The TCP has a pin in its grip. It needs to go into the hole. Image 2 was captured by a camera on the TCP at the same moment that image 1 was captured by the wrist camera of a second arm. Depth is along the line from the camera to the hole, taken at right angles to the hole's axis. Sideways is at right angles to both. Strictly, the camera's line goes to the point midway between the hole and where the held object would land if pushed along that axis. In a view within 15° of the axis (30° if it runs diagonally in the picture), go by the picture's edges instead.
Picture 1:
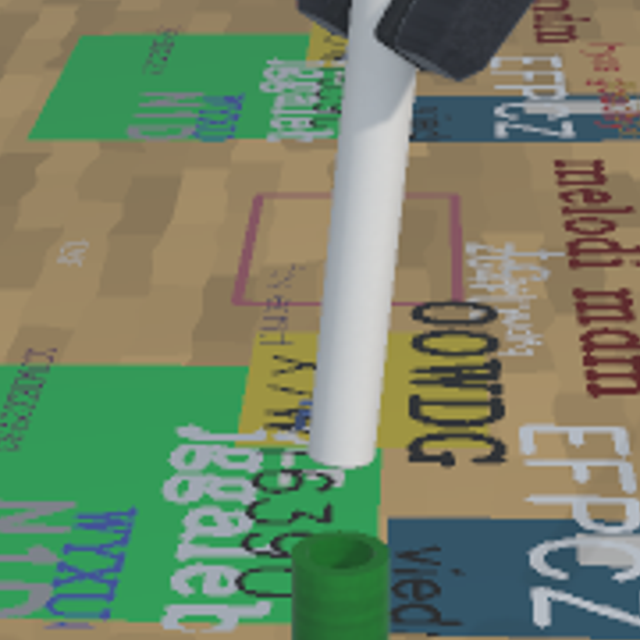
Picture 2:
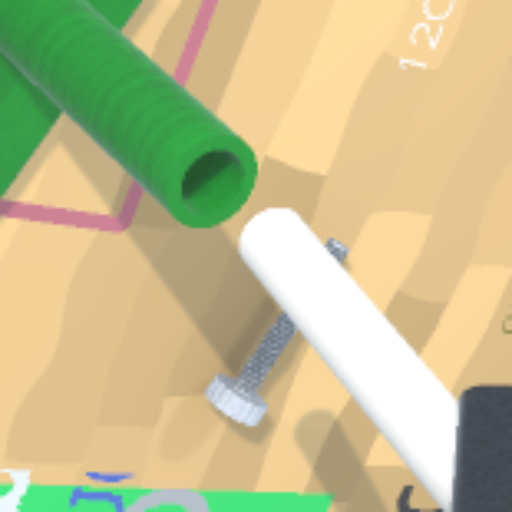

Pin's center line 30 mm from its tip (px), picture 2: [444, 448]
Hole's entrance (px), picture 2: [212, 182]
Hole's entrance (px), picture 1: [340, 552]
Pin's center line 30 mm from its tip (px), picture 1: [375, 122]
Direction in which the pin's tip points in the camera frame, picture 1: [-0.06, 0.92, 0.39]
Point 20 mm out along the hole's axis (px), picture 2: [340, 299]
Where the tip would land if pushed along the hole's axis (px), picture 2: [211, 183]
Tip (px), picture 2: [269, 236]
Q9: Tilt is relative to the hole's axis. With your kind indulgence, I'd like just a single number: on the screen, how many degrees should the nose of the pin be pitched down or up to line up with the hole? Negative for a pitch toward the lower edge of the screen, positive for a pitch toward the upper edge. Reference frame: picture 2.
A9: -5°
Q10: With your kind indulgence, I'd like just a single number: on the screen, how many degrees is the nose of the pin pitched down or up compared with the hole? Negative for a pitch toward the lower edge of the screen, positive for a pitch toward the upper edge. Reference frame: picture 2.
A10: +5°
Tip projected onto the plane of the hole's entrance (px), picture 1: [340, 552]
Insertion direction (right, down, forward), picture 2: [-0.60, -0.56, 0.57]
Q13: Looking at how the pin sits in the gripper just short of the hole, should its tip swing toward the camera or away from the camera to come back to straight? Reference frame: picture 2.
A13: Its tip should swing 4° toward the camera.
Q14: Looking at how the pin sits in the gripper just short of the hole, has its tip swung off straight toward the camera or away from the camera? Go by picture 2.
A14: Its tip has swung 4° away from the camera.
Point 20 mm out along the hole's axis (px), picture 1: [340, 346]
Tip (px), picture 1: [340, 457]
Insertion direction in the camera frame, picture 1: [0.04, 0.90, 0.44]
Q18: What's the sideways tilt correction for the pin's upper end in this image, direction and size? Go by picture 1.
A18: Left, 6°
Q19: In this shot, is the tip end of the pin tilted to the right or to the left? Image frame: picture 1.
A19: It's tilted to the left.
